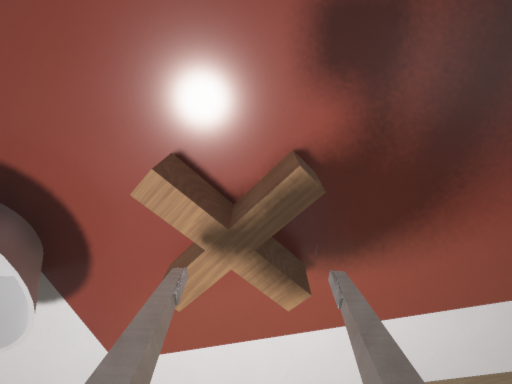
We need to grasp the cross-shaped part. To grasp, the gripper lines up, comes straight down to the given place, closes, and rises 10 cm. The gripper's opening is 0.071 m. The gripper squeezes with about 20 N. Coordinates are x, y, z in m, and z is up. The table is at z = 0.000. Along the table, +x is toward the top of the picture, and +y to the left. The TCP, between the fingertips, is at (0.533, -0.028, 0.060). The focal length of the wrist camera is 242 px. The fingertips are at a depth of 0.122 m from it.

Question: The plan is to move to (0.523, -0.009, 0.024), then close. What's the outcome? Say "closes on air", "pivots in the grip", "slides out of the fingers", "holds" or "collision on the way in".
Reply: holds

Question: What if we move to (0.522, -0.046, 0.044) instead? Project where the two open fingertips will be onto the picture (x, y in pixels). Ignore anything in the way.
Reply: (227, 269) and (350, 271)

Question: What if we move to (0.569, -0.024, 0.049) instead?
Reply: (176, 200) and (323, 202)

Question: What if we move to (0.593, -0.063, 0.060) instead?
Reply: (257, 159) and (436, 161)
